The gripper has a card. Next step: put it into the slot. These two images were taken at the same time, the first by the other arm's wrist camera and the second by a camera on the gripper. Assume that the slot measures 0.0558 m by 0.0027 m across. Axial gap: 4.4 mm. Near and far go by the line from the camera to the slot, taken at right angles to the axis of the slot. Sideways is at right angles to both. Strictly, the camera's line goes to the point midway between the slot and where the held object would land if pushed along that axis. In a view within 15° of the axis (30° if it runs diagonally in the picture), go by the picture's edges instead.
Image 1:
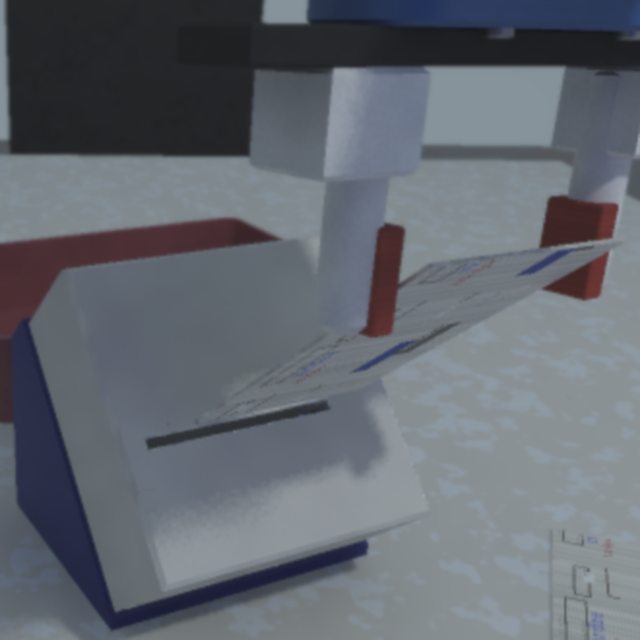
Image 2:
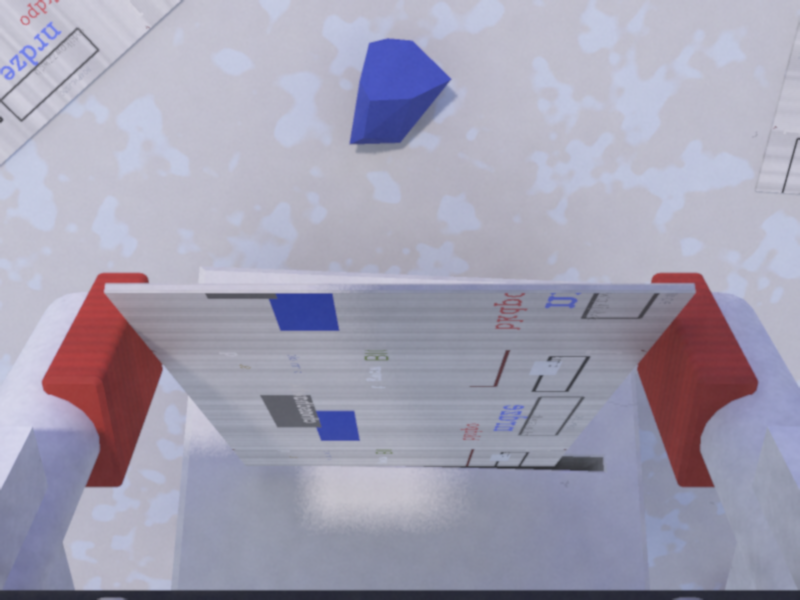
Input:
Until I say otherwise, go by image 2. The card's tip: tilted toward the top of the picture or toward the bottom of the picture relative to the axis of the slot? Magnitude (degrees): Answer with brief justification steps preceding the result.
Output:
Tip at (400, 463)
50 mm back along its center line: (400, 389)
If it were straight, that would be at (431, 397)
The difference has a component of 7.1 px toward the top of the picture
At about 7.72 px/mm, that's 7.1 / 7.72 = 0.9 mm
Its tail end leans asin(0.9 / 50) = 1° that way, so its tip points toward the bottom of the picture
Answer: 1° down
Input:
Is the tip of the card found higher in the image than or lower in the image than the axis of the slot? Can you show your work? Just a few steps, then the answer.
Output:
Tip at (400, 463), slot at (453, 459)
Gap along the axis ≈ 4.4 mm
Pushed straight in, it lands at (398, 467)
Its miss has a component of 8.8 px toward the bottom of the picture
Scale that way ≈ 5.54 px/mm
Offset = 8.8 / 5.54 = 1.6 mm
Answer: Lower
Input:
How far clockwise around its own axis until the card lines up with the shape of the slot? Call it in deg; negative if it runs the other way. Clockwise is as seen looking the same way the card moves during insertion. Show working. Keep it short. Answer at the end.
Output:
Across its tip, its midline runs from (254, 463) to (545, 463)
Matched to the slot, that would run from (254, 461) to (545, 465)
So it's rolled about 1° counterclockwise
Answer: +1
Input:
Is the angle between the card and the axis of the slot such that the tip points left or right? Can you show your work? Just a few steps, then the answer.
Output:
Tip at (400, 463)
50 mm back along its center line: (400, 389)
If it were straight, that would be at (431, 397)
The difference has a component of 31.1 px left
At about 7.87 px/mm, that's 31.1 / 7.87 = 4.0 mm
Its tail end leans asin(4.0 / 50) = 5° that way, so its tip points right
Answer: Right
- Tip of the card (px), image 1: (279, 404)
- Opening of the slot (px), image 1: (241, 423)
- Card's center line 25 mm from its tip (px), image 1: (337, 370)
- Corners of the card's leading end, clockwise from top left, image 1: (198, 419), (353, 387), (354, 390), (199, 423)
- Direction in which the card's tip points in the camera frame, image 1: [-0.40, 0.29, 0.87]
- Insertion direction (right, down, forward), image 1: [-0.33, 0.29, 0.90]
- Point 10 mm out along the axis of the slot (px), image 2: (460, 449)
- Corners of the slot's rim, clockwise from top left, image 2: (299, 448), (603, 456), (604, 471), (298, 462)
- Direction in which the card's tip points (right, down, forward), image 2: [0.00, 0.35, 0.94]
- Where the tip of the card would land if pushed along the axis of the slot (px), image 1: (271, 410)
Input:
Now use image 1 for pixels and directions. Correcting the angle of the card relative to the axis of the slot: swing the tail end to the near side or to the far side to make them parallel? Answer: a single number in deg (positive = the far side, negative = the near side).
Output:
-4
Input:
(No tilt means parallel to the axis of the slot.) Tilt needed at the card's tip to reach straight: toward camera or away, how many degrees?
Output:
Away, 4°
